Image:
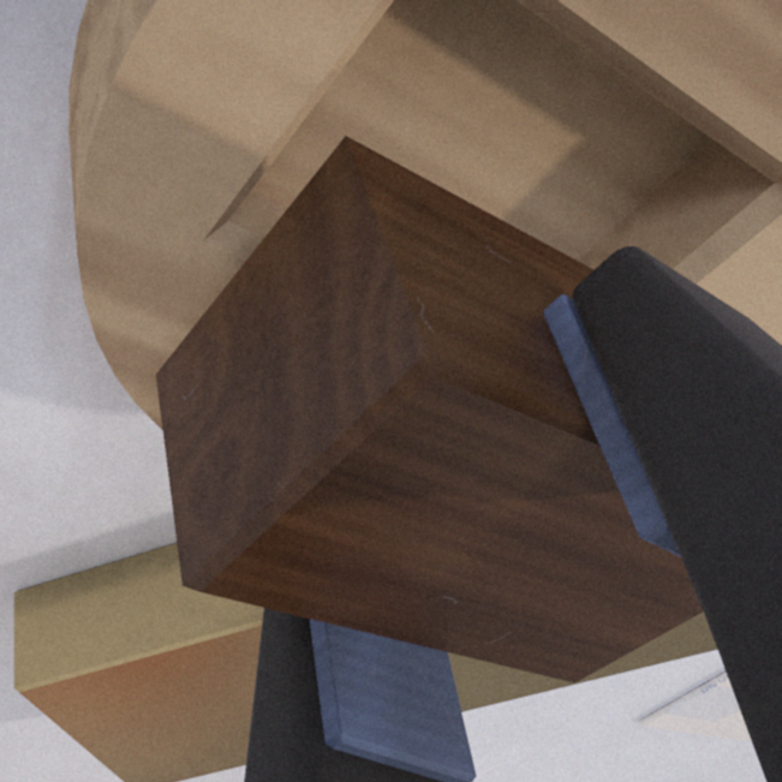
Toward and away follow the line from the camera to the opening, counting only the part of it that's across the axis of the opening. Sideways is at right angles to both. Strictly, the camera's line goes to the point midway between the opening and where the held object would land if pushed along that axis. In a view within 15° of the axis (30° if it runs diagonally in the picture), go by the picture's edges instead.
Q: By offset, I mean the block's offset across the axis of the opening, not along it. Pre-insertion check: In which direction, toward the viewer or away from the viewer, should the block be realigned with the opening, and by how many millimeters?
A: Toward the viewer, 1.1 mm

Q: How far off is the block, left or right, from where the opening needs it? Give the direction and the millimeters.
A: 11.4 mm left

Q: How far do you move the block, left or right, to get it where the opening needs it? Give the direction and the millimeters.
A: 11.4 mm right
